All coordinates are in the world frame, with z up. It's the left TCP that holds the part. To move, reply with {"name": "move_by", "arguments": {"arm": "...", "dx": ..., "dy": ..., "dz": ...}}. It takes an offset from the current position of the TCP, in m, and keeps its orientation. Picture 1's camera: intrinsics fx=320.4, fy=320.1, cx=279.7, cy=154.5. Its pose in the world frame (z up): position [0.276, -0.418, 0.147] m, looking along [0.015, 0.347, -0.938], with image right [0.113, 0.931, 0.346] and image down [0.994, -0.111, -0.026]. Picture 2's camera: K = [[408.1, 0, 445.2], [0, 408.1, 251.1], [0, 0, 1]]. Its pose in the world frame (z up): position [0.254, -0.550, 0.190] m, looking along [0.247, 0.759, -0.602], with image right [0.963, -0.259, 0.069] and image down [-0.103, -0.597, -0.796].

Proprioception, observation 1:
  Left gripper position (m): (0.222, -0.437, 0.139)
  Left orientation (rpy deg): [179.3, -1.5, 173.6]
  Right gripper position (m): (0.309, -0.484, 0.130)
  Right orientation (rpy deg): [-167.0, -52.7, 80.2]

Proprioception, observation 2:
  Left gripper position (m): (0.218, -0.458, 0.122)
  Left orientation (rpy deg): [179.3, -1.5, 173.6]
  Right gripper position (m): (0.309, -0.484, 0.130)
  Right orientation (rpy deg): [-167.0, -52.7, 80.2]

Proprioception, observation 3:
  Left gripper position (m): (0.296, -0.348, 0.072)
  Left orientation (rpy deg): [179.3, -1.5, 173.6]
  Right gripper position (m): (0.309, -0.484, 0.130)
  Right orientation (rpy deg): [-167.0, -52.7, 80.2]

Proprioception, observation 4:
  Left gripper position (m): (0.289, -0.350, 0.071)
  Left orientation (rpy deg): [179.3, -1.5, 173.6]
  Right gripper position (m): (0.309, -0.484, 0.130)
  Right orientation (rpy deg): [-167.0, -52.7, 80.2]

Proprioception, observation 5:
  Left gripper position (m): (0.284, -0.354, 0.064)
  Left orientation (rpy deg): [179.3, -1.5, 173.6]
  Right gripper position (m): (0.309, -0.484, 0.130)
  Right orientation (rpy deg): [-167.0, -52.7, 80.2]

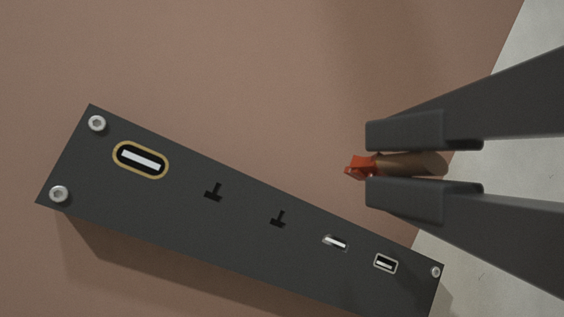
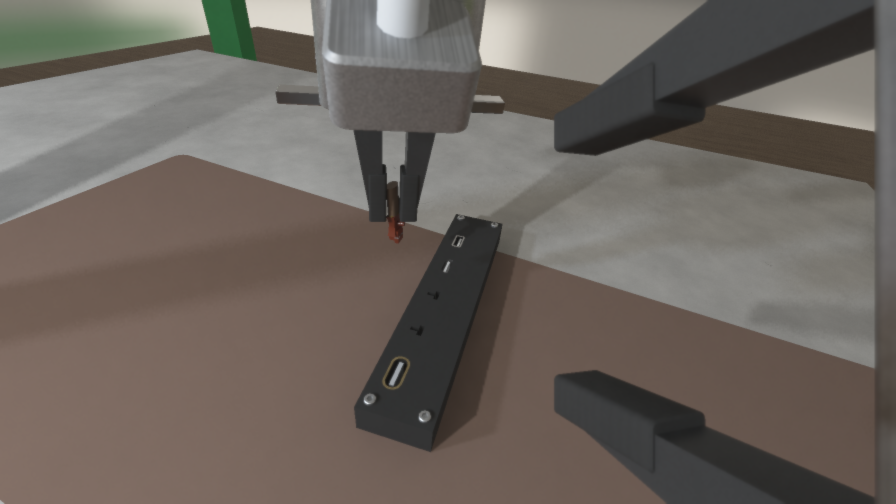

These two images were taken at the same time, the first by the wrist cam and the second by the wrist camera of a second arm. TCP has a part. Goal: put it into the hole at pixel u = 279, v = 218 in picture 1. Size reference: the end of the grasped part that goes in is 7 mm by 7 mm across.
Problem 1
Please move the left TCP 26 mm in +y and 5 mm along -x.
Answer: {"name": "move_by", "arguments": {"arm": "left", "dx": -0.005, "dy": 0.026, "dz": 0.000}}
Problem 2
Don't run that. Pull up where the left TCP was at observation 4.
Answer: (0.289, -0.350, 0.071)
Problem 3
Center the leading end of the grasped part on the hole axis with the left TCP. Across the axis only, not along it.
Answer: {"name": "move_by", "arguments": {"arm": "left", "dx": 0.020, "dy": -0.020, "dz": 0.000}}
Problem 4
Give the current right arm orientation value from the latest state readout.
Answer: [-167.0, -52.7, 80.2]
